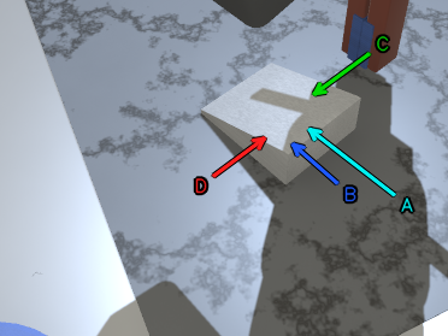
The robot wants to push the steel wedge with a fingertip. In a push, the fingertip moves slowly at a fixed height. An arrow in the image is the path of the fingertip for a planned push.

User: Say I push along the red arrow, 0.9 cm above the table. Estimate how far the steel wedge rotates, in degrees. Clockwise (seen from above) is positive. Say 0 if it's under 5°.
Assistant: 0
